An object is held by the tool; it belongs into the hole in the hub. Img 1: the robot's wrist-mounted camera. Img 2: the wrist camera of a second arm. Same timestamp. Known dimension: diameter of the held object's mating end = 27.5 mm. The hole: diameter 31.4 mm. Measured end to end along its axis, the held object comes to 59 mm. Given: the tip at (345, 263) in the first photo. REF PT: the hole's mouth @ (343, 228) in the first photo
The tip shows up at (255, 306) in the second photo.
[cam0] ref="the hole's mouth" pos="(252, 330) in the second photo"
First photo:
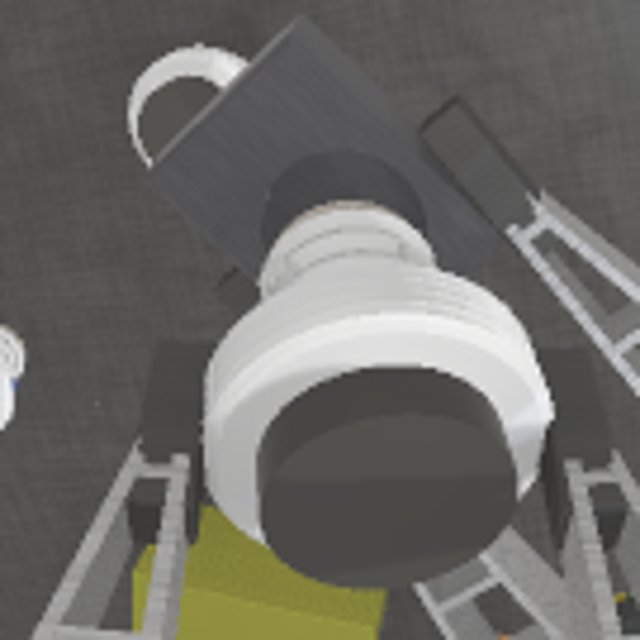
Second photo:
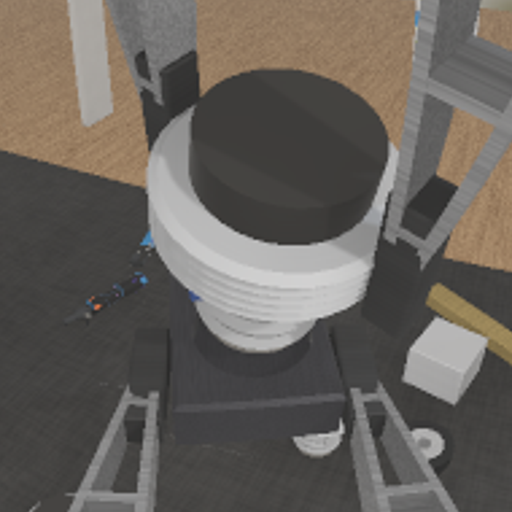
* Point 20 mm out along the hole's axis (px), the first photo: (331, 277)
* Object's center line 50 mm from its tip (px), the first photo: (381, 461)
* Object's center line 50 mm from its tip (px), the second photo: (284, 167)
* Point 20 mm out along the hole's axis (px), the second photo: (256, 274)
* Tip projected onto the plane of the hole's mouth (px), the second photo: (253, 336)
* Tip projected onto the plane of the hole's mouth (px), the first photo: (351, 236)
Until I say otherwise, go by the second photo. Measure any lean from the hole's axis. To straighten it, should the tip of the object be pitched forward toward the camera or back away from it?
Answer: The tip should be pitched forward toward the camera.
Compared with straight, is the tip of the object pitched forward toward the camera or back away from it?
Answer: The tip is pitched back away from the camera.
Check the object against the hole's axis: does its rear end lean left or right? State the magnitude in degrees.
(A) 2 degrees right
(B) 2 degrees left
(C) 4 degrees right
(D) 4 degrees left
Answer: C
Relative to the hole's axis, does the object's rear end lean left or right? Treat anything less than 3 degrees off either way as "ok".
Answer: Right
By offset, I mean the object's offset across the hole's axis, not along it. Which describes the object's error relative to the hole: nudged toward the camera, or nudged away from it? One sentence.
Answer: It's nudged toward the camera.
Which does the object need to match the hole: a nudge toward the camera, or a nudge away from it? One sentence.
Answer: It needs a nudge away from the camera.
